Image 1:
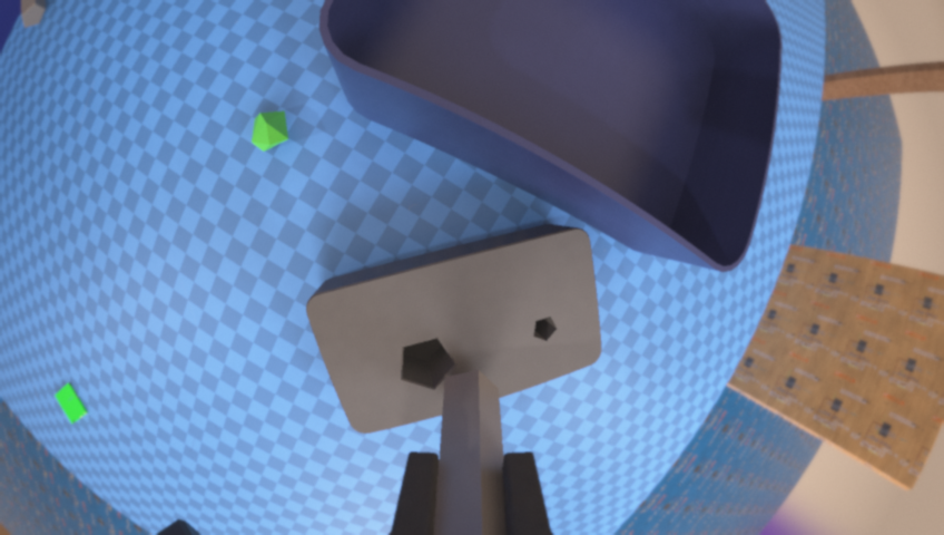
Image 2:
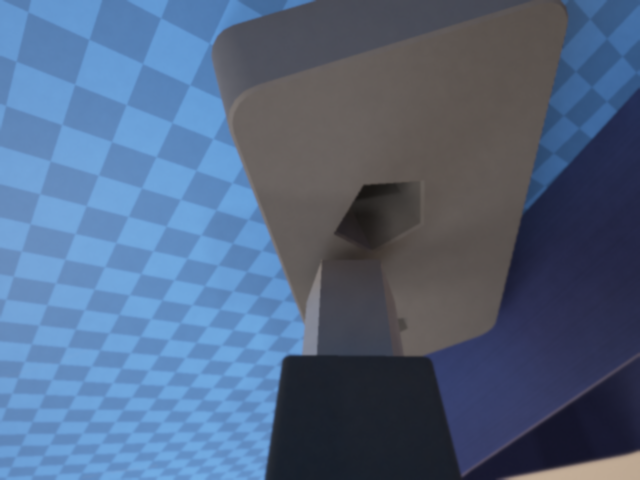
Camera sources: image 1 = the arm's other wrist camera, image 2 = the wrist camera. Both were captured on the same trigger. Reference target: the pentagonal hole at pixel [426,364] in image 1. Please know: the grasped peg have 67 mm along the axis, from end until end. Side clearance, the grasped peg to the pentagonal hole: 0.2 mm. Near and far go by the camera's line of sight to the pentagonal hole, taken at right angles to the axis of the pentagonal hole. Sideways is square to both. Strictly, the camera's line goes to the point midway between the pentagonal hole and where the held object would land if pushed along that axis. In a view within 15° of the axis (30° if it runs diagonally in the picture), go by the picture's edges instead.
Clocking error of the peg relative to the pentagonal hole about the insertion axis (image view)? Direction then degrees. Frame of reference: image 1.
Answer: CCW 8.3 deg
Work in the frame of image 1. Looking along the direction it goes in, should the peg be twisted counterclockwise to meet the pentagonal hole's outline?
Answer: No.
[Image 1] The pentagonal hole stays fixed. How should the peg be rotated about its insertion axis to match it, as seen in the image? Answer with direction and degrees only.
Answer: clockwise 8.3 degrees
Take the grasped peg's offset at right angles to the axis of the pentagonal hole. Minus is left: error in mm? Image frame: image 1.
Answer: 13 mm
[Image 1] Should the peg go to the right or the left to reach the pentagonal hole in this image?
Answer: The left
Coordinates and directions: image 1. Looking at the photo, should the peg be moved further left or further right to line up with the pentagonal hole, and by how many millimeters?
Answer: Further left, 13 mm
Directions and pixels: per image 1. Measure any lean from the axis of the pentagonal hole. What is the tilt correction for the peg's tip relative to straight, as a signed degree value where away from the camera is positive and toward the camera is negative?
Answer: +14.4°
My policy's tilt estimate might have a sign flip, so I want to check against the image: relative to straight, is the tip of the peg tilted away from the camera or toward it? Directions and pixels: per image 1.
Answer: The tip is tilted toward the camera.
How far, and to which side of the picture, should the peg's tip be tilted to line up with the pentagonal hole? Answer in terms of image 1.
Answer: 16.2° to the left
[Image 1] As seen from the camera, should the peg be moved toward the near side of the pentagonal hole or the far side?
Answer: near
